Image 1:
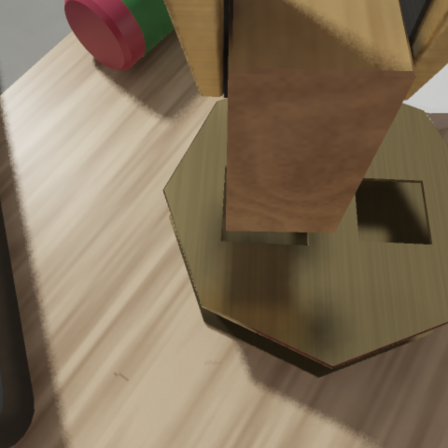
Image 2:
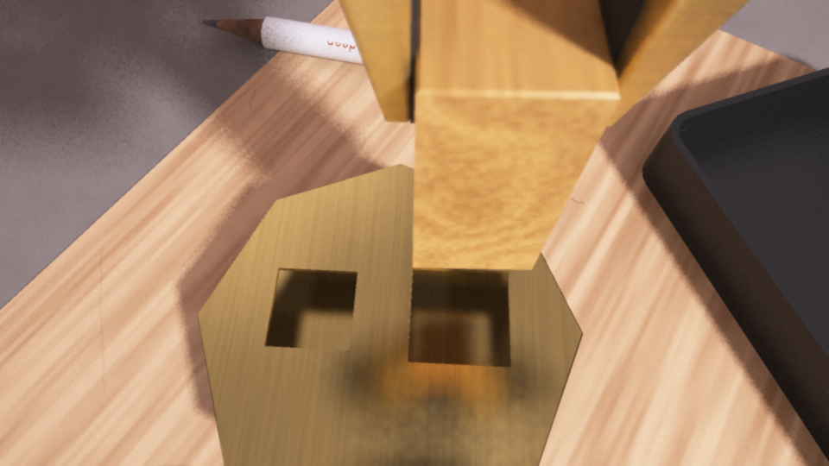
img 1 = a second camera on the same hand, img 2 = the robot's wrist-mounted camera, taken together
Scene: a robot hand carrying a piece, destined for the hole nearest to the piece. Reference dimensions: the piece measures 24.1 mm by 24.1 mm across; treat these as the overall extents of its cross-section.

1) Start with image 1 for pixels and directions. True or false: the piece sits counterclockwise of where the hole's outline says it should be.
True.

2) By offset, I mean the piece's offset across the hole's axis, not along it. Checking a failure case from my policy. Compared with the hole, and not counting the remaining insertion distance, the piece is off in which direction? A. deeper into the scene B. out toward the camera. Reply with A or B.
B

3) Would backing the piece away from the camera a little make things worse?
No

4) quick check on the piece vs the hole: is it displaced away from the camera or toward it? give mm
toward the camera, 10.8 mm

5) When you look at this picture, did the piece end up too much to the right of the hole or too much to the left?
right
